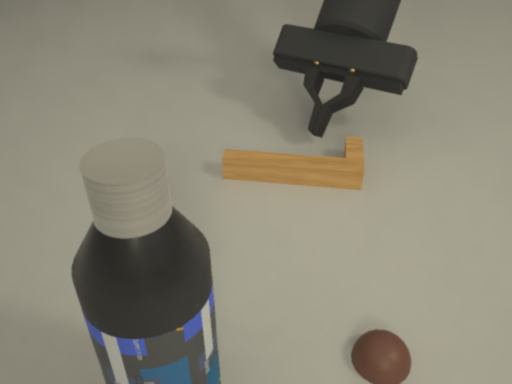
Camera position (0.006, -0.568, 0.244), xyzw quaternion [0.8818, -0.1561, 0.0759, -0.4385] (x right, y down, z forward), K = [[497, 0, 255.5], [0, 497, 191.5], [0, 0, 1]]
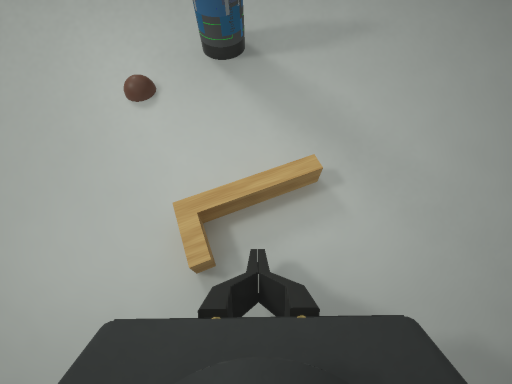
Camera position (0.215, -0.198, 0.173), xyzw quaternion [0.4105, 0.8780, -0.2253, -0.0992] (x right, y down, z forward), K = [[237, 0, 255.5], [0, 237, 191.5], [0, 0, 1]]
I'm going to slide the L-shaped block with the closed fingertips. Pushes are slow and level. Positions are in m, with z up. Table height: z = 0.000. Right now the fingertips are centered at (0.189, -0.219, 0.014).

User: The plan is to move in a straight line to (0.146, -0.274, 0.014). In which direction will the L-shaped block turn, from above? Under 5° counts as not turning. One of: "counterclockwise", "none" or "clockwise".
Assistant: counterclockwise
